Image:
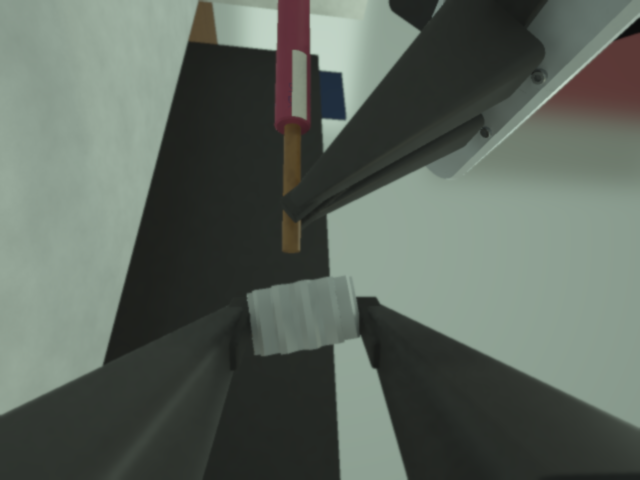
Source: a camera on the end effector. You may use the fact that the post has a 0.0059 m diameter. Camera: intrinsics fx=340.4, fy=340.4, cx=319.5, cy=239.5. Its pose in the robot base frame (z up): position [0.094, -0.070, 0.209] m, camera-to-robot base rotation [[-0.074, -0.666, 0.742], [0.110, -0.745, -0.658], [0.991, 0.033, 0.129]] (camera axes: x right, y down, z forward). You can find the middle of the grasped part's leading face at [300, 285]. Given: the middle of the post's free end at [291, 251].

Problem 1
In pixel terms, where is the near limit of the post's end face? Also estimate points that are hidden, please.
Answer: [291, 249]

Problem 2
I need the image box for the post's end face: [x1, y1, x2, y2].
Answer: [282, 249, 300, 252]

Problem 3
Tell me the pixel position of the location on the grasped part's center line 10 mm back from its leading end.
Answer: [305, 316]

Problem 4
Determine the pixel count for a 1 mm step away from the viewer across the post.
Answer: 0.6

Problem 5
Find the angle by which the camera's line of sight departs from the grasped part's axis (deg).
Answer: 86

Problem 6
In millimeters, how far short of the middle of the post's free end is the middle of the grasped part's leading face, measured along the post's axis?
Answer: 11.3 mm

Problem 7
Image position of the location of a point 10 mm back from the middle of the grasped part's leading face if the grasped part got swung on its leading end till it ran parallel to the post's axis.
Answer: [299, 317]

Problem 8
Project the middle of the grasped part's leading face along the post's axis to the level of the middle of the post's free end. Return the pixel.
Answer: [300, 251]

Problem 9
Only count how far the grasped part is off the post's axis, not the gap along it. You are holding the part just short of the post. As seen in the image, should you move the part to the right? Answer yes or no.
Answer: No

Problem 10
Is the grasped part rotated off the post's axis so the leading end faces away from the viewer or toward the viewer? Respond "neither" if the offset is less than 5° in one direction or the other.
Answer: neither

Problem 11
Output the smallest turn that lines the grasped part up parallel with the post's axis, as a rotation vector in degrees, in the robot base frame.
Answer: [5, -8, -1]

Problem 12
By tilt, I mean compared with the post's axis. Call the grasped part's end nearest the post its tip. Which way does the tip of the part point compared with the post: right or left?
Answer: Left

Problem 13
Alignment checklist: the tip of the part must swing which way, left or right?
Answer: right

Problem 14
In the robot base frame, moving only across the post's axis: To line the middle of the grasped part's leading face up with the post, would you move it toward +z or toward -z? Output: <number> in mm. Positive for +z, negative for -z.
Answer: -3.0

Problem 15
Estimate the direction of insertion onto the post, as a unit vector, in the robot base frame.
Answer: [0.82, 0.57, -0.01]
